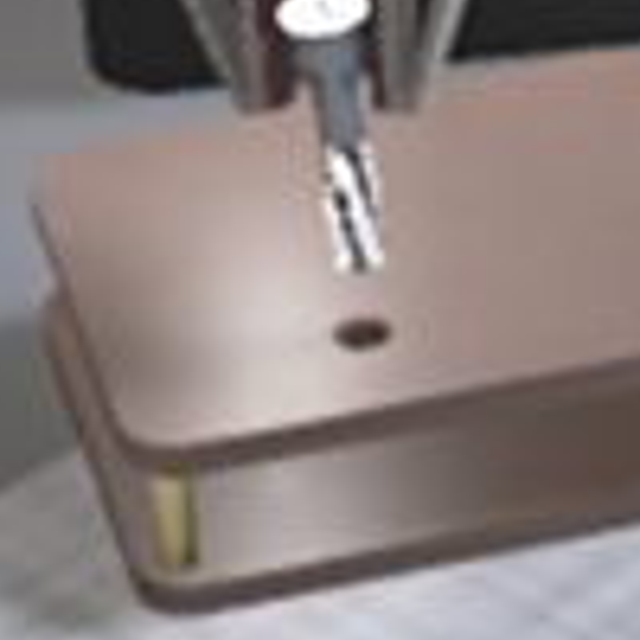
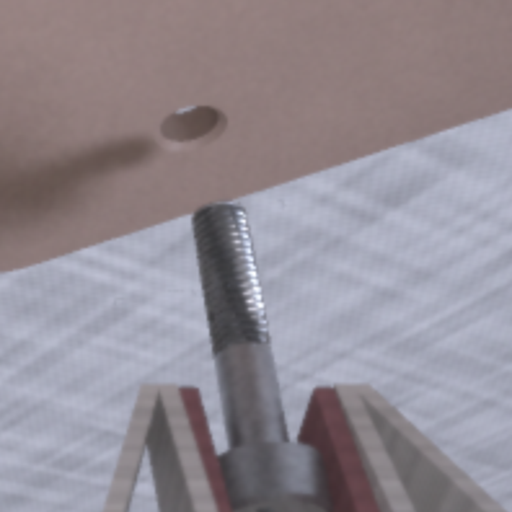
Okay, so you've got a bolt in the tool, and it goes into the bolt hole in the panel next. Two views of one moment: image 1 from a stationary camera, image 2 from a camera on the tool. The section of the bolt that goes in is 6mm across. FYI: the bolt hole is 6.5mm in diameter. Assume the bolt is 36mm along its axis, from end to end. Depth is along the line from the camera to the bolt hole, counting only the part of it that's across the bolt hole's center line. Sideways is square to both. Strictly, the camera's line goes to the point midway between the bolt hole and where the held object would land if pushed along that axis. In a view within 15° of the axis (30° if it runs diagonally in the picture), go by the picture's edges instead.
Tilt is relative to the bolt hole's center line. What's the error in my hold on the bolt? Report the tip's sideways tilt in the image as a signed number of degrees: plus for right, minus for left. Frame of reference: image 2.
4°
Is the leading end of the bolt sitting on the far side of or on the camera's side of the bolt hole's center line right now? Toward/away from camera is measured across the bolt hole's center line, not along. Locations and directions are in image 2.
Far side
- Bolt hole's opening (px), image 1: (361, 332)
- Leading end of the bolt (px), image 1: (361, 259)
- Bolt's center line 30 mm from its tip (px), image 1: (329, 50)
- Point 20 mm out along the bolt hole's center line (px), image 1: (352, 197)
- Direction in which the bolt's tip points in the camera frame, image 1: [0.13, 0.90, 0.41]
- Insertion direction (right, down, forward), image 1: [0.06, 0.90, 0.43]
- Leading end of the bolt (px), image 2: (218, 214)
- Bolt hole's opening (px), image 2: (190, 129)
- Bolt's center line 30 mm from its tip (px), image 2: (262, 468)
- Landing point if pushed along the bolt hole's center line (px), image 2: (196, 132)
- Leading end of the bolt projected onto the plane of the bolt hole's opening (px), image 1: (366, 335)
